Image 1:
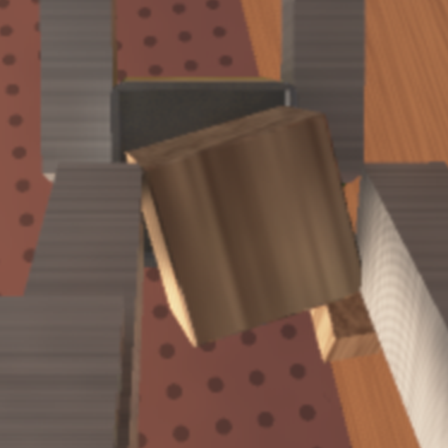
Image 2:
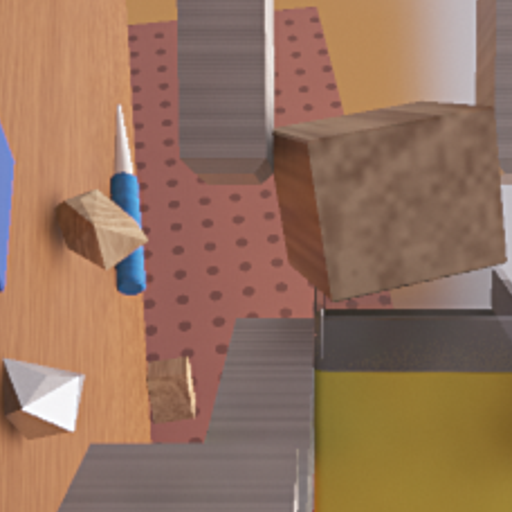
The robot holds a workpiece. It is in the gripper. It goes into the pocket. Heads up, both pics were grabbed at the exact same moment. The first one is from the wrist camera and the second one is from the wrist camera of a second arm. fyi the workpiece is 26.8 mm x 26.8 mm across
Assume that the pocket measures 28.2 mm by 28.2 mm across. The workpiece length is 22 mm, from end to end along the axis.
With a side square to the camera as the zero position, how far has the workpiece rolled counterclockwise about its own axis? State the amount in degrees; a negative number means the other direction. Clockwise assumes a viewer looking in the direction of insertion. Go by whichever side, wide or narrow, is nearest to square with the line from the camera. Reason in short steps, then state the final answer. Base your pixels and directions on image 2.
Across its leading end, its midline runs from x=311, y=282 to x=467, y=248
Square to the camera, that would run from x=308, y=276 to x=474, y=253
So it's rolled about 18° counterclockwise
Answer: +18
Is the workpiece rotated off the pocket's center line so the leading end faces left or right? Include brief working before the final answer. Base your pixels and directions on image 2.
Leading end at x=390, y=265
20 mm back along its center line: x=373, y=134
If it were straight, that would be at x=394, y=132
The difference has a component of 20.1 px left
At about 6.74 px/mm, that's 20.1 / 6.74 = 3.0 mm
Its rear end leans asin(3.0 / 20) = 9° that way, so its leading end points right
Answer: Right
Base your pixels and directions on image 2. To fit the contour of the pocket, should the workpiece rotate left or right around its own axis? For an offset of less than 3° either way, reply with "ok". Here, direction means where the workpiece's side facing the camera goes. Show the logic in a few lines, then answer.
Across its leading end, its midline runs from x=311, y=282 to x=467, y=248
Matched to the pocket, that would run from x=308, y=277 to x=473, y=253
So it's rolled about 16° right
Answer: Left
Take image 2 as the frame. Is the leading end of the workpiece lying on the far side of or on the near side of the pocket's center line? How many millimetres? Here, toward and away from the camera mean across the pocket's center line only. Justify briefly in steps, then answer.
Leading end at x=390, y=265, pocket at x=415, y=289
Gap along the axis ≈ 2.5 mm
Pushed straight in, it lands at x=390, y=281
Its miss has a component of 7.6 px to the far side
Scale that way ≈ 1.69 px/mm
Offset = 7.6 / 1.69 = 4.5 mm
Answer: 4.5 mm to the far side
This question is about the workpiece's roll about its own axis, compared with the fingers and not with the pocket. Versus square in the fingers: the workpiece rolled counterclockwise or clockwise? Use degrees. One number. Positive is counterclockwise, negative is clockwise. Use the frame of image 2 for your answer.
+16
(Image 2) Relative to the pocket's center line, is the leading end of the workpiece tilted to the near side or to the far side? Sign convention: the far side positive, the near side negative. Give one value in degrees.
+1
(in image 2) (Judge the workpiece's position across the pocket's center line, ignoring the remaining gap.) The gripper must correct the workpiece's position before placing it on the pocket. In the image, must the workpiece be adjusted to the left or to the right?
To the right
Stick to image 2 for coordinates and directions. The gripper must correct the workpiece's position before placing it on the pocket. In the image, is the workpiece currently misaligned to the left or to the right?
To the left
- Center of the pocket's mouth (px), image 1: x=203, y=176
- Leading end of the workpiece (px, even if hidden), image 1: x=226, y=207
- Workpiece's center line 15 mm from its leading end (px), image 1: x=247, y=222
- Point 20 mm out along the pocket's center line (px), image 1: x=209, y=193
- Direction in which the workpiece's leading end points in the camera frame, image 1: [-0.16, -0.14, 0.98]
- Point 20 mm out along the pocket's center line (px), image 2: x=420, y=154
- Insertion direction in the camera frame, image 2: [0.00, 0.93, 0.36]
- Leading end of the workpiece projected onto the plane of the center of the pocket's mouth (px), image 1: x=225, y=204
